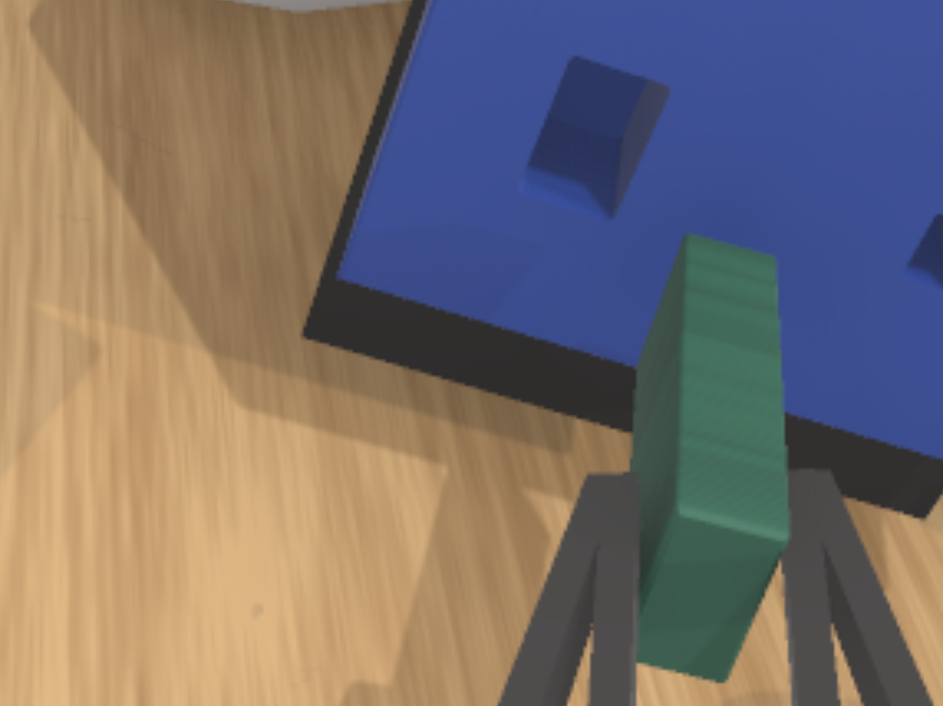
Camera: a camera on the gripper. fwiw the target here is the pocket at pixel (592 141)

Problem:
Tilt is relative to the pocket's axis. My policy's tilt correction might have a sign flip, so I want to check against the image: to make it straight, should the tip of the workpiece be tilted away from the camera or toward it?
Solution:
The tip should be tilted toward the camera.

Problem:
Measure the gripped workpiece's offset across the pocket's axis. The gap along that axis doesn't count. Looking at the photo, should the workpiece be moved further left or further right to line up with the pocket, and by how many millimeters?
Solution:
Further left, 11 mm

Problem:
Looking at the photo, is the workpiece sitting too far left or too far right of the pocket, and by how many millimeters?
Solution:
Too far right, 11 mm

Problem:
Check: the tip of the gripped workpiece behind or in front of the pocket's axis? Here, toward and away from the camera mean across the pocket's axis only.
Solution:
Behind

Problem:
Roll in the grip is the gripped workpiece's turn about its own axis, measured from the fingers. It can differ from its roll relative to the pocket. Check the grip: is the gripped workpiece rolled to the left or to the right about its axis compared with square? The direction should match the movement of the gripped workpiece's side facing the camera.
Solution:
Right
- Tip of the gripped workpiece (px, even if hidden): [705, 309]
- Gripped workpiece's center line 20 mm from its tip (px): [703, 457]
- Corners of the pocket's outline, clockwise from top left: [571, 54], [672, 87], [612, 223], [515, 192]
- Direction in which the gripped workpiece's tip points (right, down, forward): [0.03, -0.44, 0.90]
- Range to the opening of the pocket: 15.0 cm
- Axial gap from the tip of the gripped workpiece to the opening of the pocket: 6 mm
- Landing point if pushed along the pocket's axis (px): [706, 266]
